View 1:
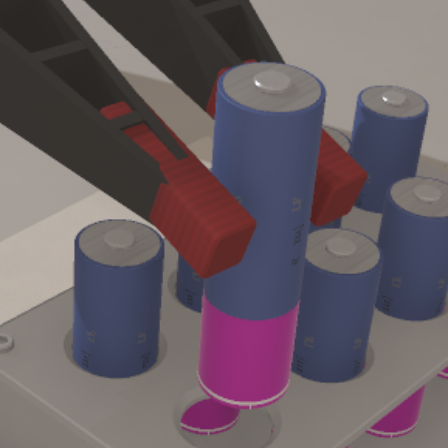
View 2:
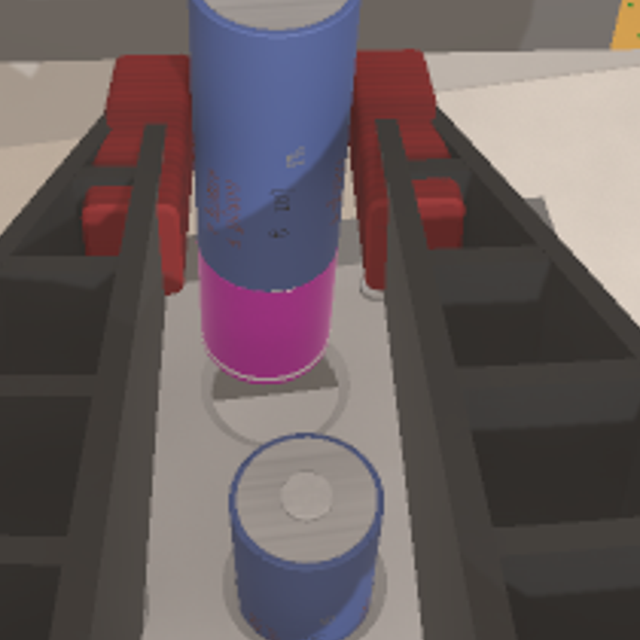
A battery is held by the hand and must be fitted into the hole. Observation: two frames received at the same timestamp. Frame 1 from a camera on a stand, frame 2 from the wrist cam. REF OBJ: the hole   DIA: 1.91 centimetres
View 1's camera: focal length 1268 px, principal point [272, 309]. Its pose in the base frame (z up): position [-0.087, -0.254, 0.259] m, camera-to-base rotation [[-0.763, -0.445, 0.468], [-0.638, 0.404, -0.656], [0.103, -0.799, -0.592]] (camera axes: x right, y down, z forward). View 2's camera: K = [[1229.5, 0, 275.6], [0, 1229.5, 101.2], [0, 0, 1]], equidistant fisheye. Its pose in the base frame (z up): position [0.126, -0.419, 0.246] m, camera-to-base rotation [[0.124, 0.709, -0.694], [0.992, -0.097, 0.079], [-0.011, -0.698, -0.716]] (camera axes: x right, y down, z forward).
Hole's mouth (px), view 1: [227, 417]
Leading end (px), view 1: [243, 378]
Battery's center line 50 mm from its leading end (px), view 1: [264, 163]
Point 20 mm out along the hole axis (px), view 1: [235, 340]
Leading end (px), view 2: [265, 332]
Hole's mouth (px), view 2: [275, 384]
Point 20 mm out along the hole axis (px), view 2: [273, 308]
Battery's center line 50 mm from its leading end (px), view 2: [272, 79]
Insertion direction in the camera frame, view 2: [0.01, 0.70, 0.72]
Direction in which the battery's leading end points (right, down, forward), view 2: [-0.02, 0.71, 0.71]
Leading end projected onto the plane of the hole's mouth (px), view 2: [266, 372]
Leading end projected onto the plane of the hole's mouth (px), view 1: [238, 420]

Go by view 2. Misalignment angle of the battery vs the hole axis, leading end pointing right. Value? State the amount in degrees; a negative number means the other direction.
-2

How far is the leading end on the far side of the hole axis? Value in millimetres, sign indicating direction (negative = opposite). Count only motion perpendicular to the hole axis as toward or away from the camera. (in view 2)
2.0

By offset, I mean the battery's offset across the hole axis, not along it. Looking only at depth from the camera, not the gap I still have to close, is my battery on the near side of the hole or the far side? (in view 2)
It's on the far side.

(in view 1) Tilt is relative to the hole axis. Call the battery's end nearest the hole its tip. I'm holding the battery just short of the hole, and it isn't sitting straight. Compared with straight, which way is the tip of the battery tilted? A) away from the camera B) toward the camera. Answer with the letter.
A

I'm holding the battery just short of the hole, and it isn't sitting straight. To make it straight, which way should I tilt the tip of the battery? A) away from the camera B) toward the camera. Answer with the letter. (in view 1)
B
